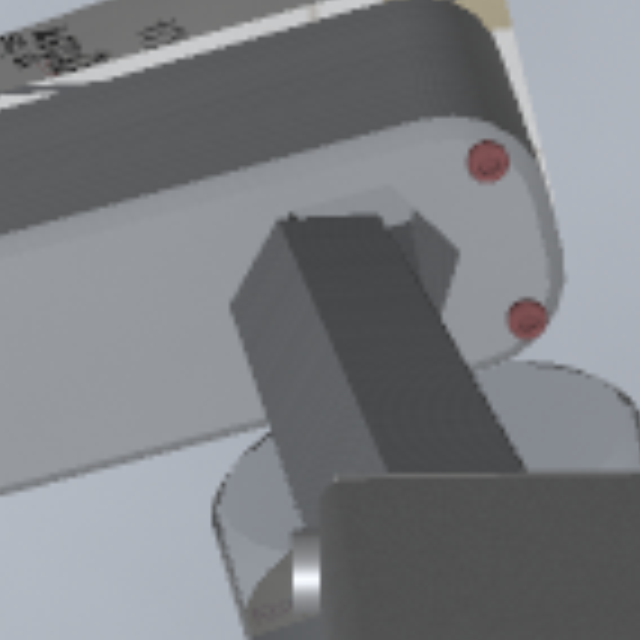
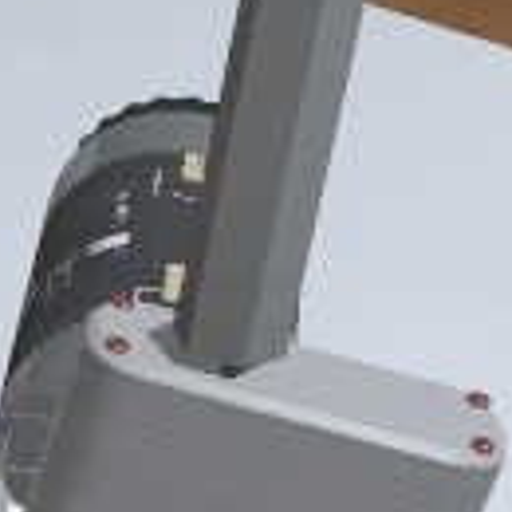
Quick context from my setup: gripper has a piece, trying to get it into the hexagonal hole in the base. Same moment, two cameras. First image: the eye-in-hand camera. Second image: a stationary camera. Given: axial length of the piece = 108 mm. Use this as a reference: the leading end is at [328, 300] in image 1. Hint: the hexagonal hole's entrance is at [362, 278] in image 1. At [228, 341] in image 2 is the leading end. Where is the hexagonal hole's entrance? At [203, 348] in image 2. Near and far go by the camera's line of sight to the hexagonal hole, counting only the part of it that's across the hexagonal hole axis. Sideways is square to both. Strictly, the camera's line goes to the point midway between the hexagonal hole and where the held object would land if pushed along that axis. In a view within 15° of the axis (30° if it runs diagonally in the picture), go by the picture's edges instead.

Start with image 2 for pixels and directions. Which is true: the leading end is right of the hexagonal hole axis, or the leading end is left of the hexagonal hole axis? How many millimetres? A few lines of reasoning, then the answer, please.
Leading end at [228, 341], hexagonal hole at [203, 348]
Gap along the axis ≈ 2.7 mm
Pushed straight in, it lands at [224, 353]
Its miss has a component of 21.6 px right
Scale that way ≈ 5.54 px/mm
Offset = 21.6 / 5.54 = 3.9 mm
Final answer: Right, 3.9 mm
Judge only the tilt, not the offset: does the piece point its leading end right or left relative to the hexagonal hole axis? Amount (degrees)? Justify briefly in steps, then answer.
Leading end at [228, 341]
50 mm back along its center line: [282, 89]
If it were straight, that would be at [318, 97]
The difference has a component of 35.7 px left
At about 5.82 px/mm, that's 35.7 / 5.82 = 6.1 mm
Its tail end leans asin(6.1 / 50) = 7° that way, so its leading end points right
Final answer: Right, 7°
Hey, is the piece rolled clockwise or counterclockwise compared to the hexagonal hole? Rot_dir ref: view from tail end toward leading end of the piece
Clockwise
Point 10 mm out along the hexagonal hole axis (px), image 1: [366, 313]
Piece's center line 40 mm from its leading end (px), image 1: [394, 446]
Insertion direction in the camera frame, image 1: [-0.02, -0.47, 0.88]
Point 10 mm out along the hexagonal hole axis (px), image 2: [220, 302]
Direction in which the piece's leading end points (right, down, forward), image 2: [-0.07, 0.86, 0.51]
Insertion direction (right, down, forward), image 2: [-0.18, 0.83, 0.53]
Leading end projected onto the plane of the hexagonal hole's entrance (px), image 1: [327, 290]
